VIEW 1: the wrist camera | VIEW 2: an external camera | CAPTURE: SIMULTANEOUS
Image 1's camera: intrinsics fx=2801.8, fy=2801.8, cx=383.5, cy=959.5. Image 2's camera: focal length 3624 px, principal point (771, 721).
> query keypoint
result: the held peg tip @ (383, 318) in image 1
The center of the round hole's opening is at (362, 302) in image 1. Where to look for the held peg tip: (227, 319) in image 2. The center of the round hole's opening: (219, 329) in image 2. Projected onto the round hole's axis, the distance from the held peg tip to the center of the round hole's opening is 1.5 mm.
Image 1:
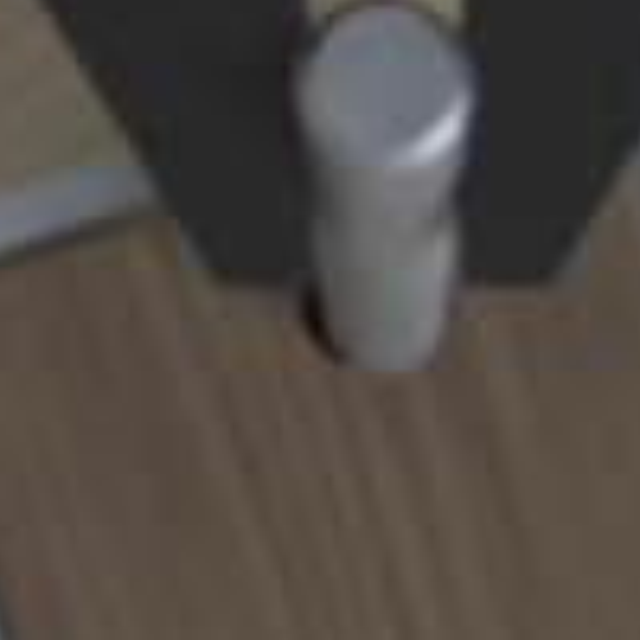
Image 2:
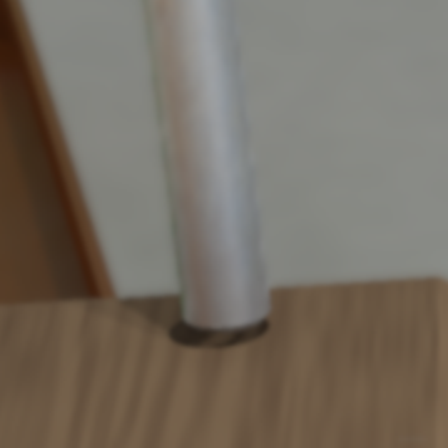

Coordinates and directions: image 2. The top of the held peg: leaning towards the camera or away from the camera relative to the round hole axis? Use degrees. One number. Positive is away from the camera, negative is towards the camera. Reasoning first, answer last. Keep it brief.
If it were straight, the held peg would be seen about 69° from end-on
It's seen about 69° from end-on
Its top leans 69 - 69 = 0°
So: 0
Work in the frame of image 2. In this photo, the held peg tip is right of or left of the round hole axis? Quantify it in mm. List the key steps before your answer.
Lower end at (227, 319), round hole at (219, 329)
Gap along the axis ≈ 1.5 mm
Pushed straight in, it lands at (229, 335)
Its miss has a component of 9.8 px right
Scale that way ≈ 11.93 px/mm
Offset = 9.8 / 11.93 = 0.8 mm
So: right, 0.8 mm
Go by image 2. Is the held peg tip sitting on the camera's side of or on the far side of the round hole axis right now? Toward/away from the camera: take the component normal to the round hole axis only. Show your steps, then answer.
Lower end at (227, 319), round hole at (219, 329)
Gap along the axis ≈ 1.5 mm
Pushed straight in, it lands at (229, 335)
Its miss has a component of 7.6 px towards the camera
Scale that way ≈ 4.35 px/mm
Offset = 7.6 / 4.35 = 1.7 mm
So: camera's side
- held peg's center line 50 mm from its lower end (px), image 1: (383, 162)
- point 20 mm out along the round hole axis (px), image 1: (359, 249)
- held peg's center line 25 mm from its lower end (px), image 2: (192, 31)
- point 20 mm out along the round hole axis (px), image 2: (191, 102)
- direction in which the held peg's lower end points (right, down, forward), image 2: [0.04, 0.88, 0.47]
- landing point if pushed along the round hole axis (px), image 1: (383, 321)
